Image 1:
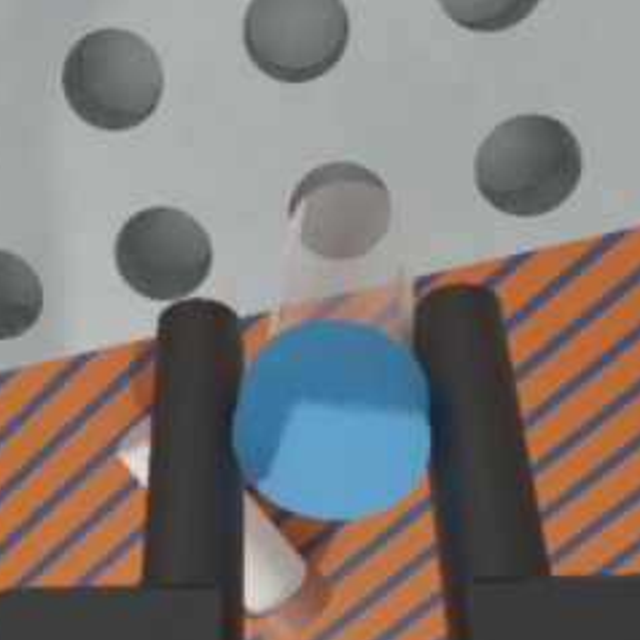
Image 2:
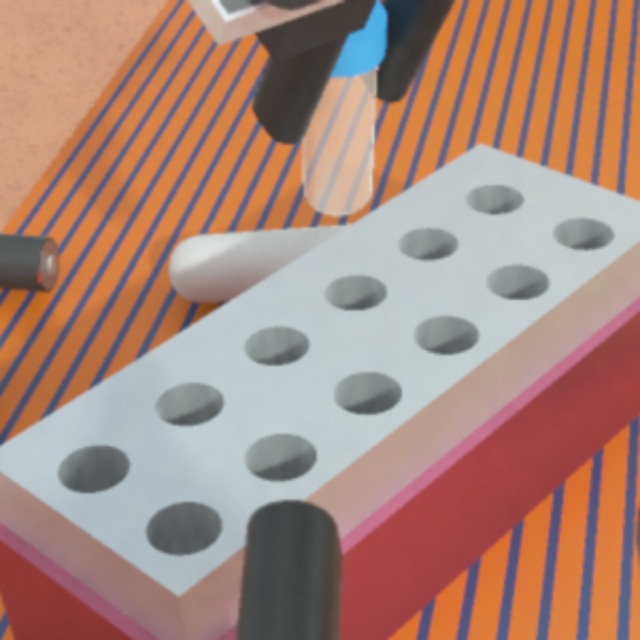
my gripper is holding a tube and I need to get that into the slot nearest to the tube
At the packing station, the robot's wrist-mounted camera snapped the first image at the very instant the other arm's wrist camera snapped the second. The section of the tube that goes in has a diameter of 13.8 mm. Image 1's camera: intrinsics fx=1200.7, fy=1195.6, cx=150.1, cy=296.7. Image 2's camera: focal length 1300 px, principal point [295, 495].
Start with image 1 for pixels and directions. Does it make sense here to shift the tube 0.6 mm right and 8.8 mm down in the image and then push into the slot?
No. Swing the tube's rear end 4 deg right and 11 deg up in the image, pivoting on its tip. Then make that move, and slide it straight in.
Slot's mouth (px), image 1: [340, 211]
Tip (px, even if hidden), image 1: [350, 232]
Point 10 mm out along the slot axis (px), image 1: [342, 227]
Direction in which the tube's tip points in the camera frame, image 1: [0.19, -0.48, 0.86]
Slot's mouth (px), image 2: [367, 393]
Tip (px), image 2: [337, 194]
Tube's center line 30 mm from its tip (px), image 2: [339, 70]
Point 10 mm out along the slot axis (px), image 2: [366, 357]
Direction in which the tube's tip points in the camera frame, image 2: [0.01, 0.58, 0.81]
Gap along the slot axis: 46.1 mm
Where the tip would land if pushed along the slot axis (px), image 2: [344, 374]
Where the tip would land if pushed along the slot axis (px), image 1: [339, 154]
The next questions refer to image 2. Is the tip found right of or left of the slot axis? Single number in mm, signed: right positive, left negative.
-5.1
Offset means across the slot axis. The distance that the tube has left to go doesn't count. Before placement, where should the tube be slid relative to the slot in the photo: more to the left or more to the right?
It should be slid more to the right.
